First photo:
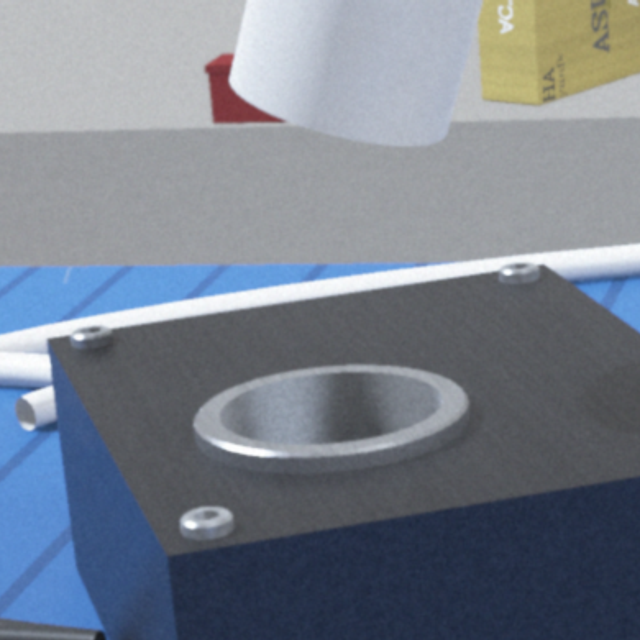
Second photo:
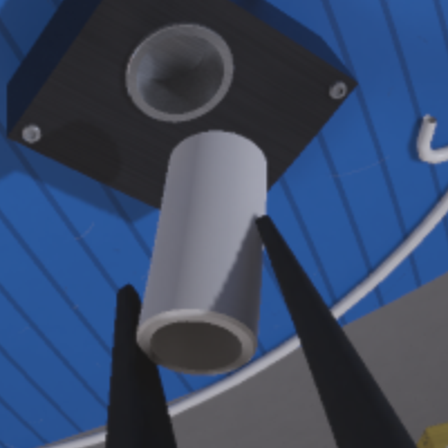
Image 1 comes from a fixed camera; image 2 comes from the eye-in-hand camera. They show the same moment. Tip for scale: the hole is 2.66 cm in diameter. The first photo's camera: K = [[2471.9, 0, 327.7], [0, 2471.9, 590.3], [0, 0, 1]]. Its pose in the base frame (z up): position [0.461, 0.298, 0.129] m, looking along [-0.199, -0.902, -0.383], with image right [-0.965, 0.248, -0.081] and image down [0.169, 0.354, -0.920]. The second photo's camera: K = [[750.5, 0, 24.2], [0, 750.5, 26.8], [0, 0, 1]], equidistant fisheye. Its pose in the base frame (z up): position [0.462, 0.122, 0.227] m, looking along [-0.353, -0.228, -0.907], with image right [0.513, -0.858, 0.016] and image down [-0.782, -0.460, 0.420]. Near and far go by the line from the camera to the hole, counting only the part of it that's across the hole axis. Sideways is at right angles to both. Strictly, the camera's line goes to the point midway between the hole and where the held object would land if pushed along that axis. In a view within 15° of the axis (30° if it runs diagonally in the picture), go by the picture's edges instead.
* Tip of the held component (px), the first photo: [338, 104]
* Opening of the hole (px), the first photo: [330, 406]
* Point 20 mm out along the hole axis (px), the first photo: [316, 242]
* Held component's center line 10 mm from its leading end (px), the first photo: [359, 21]
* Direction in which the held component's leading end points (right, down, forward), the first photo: [-0.24, 0.87, 0.44]
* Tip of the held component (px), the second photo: [217, 168]
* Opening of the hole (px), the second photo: [180, 75]
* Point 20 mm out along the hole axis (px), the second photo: [195, 110]
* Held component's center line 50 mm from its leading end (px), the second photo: [199, 325]
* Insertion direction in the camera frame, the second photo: [-0.02, -0.42, 0.91]
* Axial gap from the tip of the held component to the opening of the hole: 33.6 mm
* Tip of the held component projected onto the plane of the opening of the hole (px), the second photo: [191, 103]
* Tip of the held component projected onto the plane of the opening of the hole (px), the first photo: [360, 378]
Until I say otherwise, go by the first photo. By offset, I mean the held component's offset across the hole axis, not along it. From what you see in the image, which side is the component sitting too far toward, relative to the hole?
The right
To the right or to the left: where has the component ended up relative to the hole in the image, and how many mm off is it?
To the right, 3.9 mm
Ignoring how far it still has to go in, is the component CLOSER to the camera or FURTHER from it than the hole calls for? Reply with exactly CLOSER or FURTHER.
FURTHER
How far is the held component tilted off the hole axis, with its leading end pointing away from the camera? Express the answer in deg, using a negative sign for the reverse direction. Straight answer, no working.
5
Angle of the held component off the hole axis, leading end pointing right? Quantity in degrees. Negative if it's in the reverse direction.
-18
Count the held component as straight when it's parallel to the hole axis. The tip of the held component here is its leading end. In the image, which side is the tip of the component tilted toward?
Left
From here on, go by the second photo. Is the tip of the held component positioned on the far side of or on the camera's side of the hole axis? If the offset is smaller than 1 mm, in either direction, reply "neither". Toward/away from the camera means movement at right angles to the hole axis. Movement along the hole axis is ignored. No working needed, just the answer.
Far side
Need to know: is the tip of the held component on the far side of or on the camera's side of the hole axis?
Far side
